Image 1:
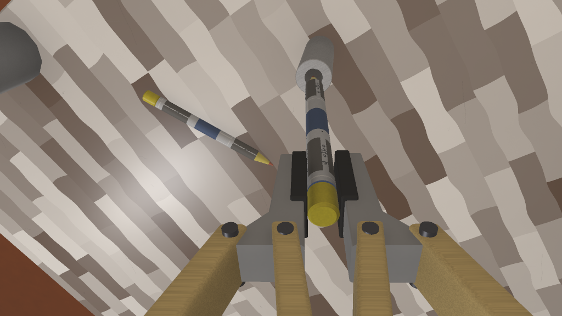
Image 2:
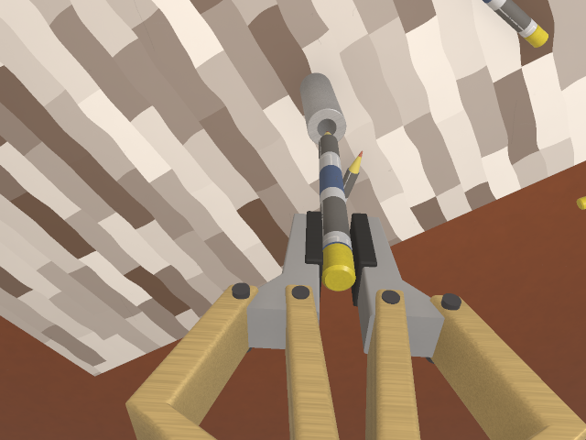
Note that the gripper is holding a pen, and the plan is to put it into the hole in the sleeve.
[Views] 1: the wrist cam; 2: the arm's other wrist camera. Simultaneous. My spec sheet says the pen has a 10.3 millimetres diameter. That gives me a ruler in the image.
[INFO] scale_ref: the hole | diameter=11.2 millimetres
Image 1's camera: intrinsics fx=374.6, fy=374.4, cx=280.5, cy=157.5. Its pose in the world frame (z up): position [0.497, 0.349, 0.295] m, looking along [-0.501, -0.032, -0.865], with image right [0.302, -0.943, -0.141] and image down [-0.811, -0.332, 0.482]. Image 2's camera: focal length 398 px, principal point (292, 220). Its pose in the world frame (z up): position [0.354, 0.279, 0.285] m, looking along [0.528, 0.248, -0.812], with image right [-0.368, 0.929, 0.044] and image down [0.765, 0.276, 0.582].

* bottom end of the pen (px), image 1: (313, 76)
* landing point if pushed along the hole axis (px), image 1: (313, 75)
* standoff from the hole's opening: 2.1 mm
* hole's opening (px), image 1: (313, 77)
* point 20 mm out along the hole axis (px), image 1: (311, 87)
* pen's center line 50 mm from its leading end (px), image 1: (315, 111)
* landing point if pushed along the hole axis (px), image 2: (326, 130)
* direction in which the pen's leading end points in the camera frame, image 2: [0.05, -0.53, 0.85]
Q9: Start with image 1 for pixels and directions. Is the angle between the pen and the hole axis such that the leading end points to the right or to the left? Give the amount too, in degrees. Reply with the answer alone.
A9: left, 6°
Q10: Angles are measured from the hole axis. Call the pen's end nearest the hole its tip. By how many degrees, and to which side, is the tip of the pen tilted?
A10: 6° to the left
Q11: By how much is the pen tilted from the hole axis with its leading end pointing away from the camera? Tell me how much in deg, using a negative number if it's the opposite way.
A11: -2
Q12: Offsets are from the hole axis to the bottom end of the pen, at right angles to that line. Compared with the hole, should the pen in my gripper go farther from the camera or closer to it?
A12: It should go farther from the camera.
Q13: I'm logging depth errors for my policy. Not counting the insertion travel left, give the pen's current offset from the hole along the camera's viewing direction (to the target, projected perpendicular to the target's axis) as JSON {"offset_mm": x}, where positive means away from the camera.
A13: {"offset_mm": -1.2}
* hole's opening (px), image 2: (326, 128)
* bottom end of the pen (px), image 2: (327, 131)
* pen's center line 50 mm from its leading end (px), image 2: (330, 168)
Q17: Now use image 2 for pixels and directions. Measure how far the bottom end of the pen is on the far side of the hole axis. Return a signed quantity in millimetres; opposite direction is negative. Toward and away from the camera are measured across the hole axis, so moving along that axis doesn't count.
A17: 1.3
